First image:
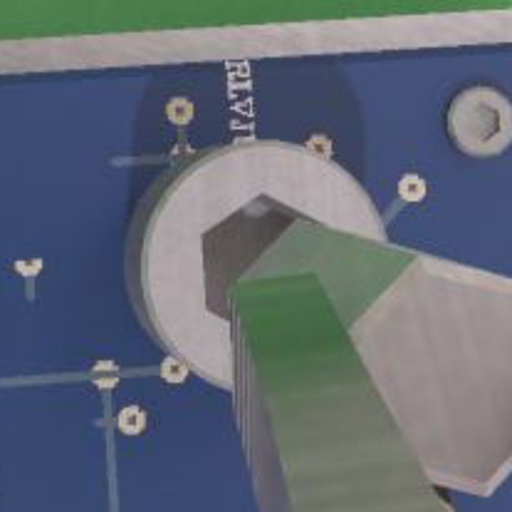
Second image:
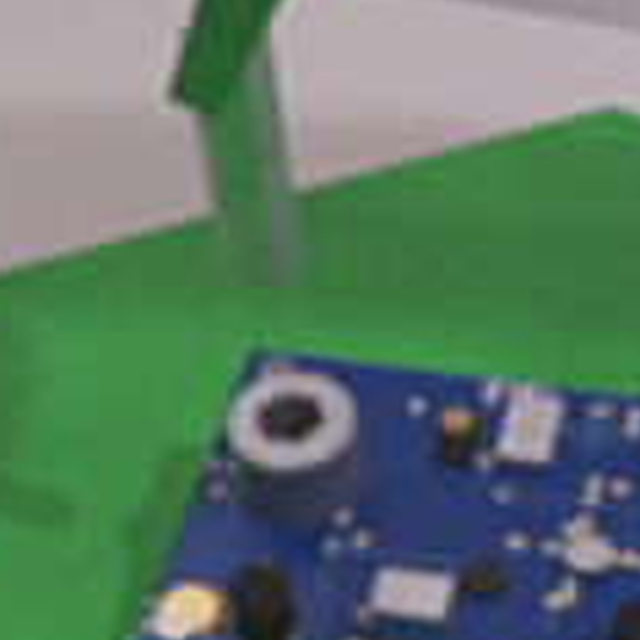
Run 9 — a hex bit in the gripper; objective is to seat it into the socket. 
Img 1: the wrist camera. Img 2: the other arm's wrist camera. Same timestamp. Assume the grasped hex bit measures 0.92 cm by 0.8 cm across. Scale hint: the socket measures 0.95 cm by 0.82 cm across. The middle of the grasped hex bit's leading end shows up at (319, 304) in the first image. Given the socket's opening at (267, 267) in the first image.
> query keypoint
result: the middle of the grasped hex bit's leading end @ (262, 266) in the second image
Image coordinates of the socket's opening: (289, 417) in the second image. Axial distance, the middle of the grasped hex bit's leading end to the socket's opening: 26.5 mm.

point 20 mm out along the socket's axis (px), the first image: (325, 283)
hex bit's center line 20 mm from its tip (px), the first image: (391, 343)
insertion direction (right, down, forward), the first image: [-0.09, 0.10, 0.99]
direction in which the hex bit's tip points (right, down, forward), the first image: [-0.06, 0.08, 0.99]
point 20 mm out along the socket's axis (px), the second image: (268, 298)
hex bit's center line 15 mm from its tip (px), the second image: (245, 162)
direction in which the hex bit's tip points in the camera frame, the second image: [0.08, 0.57, 0.82]
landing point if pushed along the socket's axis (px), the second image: (291, 427)
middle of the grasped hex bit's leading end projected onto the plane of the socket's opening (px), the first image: (242, 279)

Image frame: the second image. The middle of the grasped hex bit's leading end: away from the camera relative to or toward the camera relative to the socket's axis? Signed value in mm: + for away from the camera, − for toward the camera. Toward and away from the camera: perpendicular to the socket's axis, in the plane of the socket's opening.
-1.8

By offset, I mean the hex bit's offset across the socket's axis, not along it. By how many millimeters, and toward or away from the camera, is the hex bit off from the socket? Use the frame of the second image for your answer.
1.8 mm toward the camera.

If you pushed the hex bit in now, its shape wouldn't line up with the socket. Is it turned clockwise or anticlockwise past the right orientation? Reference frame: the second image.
It's turned anticlockwise past it.

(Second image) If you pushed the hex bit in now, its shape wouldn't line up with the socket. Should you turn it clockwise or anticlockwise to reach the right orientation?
Turn it clockwise.

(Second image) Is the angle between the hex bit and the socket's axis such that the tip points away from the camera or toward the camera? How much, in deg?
2° away

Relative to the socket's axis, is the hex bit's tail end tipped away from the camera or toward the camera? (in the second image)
toward

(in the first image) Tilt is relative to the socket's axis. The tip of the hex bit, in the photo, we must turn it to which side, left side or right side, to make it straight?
left

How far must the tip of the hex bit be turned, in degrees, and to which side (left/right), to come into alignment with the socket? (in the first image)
2 degrees, left
